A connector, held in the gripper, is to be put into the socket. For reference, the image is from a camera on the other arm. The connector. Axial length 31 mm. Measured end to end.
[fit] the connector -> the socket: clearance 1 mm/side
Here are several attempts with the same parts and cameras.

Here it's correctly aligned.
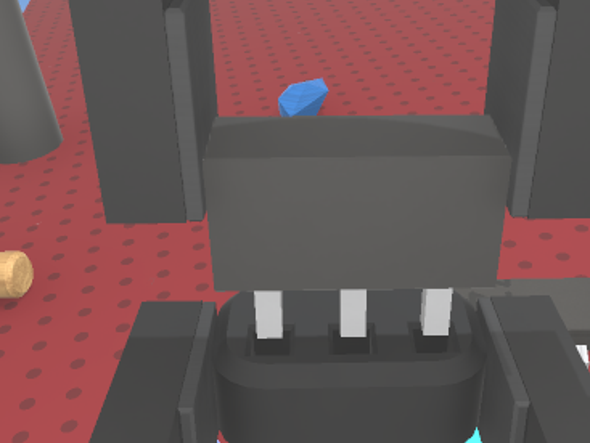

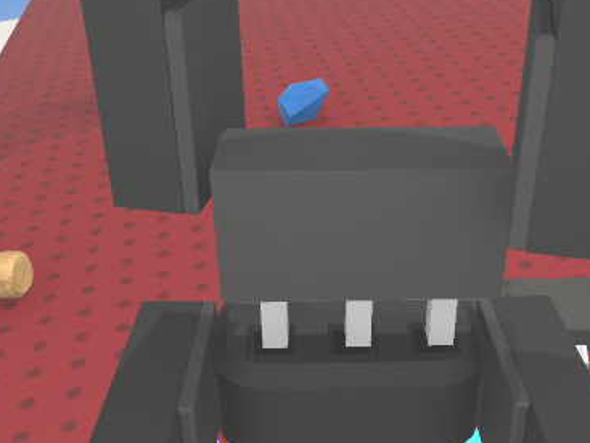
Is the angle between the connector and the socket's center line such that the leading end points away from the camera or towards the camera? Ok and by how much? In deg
0°

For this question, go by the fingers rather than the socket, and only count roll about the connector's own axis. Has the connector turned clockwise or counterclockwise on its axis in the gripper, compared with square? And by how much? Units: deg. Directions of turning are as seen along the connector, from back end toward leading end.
counterclockwise, 13°

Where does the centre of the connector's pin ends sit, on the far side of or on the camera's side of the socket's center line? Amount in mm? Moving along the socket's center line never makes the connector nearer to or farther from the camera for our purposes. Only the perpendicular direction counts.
camera's side, 0.3 mm

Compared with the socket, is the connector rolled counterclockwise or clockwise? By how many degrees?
0°

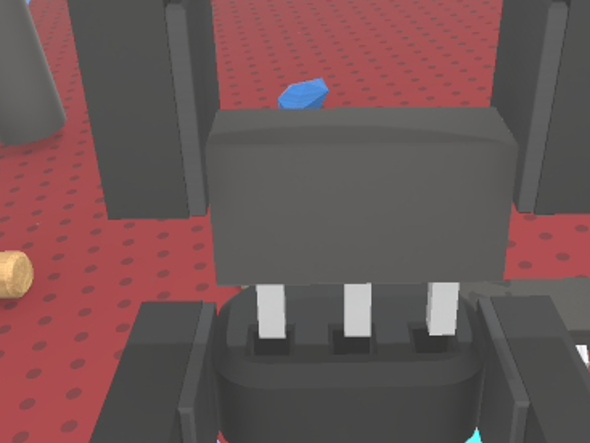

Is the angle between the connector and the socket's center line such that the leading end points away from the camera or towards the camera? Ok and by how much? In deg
towards, 3°

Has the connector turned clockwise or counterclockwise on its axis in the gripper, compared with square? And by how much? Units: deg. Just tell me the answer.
0°

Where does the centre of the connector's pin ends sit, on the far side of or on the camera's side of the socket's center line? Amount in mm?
camera's side, 1.9 mm

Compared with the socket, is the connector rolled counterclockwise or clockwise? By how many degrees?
0°

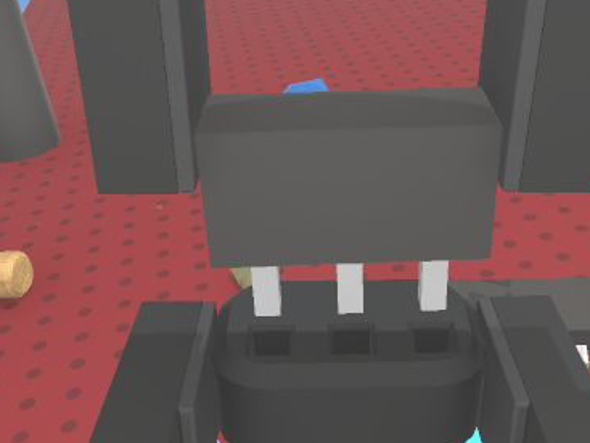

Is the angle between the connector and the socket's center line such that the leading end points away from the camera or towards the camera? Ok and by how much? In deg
0°

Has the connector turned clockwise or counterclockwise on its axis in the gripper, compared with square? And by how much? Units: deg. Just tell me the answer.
0°

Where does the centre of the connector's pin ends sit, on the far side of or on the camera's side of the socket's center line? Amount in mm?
far side, 2.1 mm

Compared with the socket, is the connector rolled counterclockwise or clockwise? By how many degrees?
0°

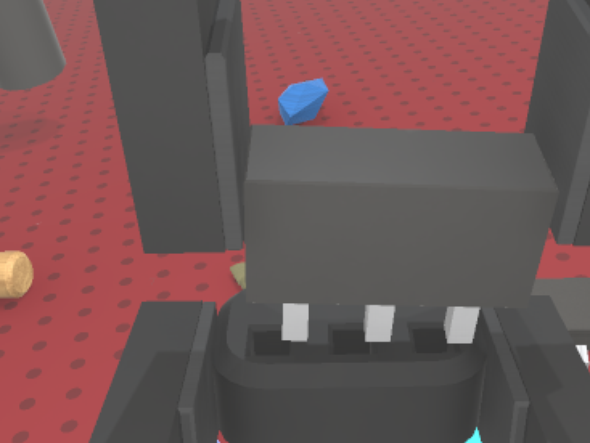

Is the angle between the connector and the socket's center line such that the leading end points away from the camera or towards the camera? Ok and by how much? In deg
away, 7°

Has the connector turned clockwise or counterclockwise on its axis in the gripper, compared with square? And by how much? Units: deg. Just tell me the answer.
0°

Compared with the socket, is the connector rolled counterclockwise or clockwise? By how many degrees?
0°

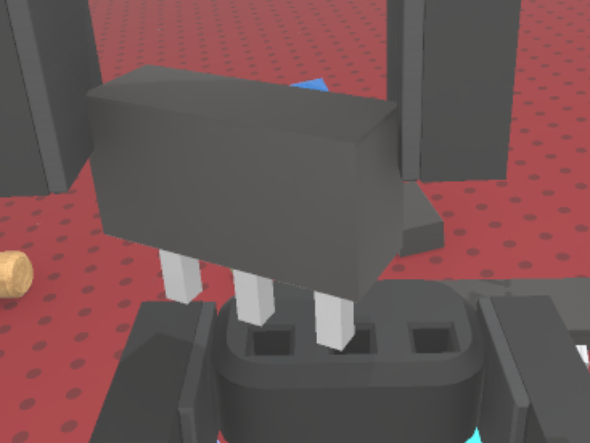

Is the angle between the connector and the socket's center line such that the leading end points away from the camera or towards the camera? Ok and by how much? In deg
towards, 2°

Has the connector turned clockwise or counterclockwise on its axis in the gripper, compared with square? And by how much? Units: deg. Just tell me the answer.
clockwise, 28°

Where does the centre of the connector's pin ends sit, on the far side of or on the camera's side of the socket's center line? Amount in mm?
camera's side, 5.0 mm

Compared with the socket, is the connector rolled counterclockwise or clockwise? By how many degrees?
clockwise, 28°

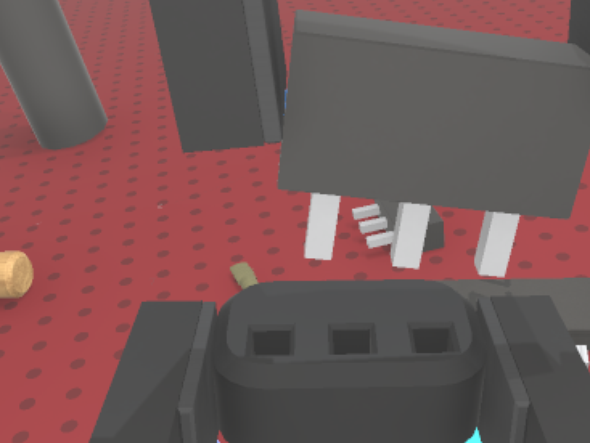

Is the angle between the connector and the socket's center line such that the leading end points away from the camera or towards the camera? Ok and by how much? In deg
towards, 5°

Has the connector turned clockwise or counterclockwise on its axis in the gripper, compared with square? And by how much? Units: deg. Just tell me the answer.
counterclockwise, 1°

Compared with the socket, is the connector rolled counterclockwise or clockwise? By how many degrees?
0°

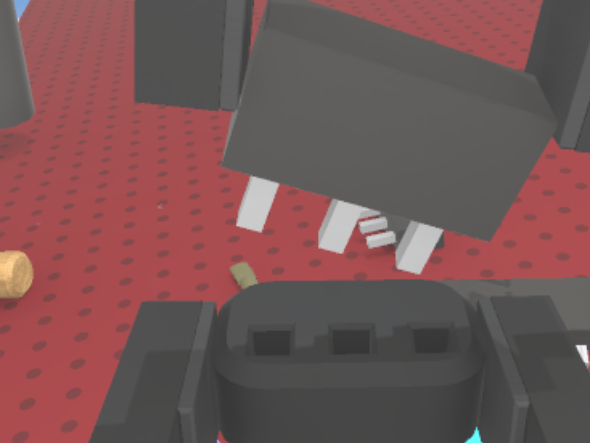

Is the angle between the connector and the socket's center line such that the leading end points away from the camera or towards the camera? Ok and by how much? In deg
away, 5°

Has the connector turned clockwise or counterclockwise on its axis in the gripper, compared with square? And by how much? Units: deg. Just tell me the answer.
0°

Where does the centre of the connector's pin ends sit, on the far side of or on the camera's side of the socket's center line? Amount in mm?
far side, 4.9 mm

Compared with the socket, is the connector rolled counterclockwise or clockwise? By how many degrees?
0°
